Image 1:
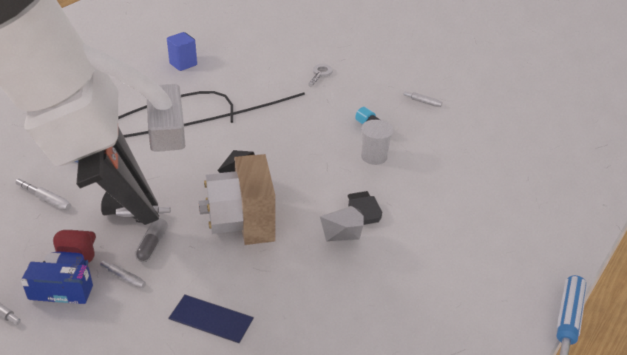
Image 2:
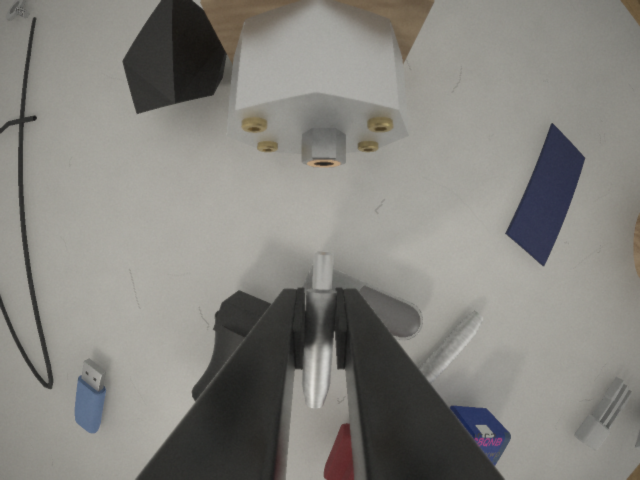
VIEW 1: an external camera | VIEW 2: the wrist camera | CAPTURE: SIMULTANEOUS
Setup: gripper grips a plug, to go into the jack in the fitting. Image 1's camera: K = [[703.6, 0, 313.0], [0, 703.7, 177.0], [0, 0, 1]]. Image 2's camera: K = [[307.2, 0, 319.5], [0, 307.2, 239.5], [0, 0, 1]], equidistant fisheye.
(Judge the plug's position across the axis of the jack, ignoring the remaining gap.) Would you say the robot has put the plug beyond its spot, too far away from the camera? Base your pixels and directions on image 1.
No
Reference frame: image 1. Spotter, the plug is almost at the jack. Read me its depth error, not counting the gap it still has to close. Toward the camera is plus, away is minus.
+1.0 mm
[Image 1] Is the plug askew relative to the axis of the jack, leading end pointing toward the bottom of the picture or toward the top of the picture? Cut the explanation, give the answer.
down
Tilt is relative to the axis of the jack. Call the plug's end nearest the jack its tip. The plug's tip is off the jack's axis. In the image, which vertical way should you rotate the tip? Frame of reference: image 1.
Up
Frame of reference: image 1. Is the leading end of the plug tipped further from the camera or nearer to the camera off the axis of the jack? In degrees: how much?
nearer, 1°
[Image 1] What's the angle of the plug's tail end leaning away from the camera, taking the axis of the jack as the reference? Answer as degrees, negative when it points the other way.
1
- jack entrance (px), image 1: (199, 207)
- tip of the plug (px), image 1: (170, 209)
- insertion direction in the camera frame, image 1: [0.98, -0.10, 0.17]
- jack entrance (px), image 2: (323, 163)
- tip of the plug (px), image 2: (324, 251)
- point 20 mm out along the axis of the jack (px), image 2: (323, 233)
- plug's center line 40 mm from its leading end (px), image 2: (315, 384)
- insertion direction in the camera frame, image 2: [0.00, -1.00, -0.02]
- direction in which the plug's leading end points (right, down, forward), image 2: [0.06, -1.00, 0.01]
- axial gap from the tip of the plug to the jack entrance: 24.9 mm
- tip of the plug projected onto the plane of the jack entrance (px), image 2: (324, 162)
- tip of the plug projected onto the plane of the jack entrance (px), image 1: (198, 206)
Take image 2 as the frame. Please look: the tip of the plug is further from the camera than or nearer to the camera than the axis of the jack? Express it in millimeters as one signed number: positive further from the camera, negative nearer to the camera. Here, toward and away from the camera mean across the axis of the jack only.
-1.4
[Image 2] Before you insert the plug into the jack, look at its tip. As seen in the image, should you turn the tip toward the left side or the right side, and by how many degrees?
The left side, 3 degrees
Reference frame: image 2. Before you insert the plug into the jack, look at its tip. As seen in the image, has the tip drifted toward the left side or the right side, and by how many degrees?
The right side, 3 degrees
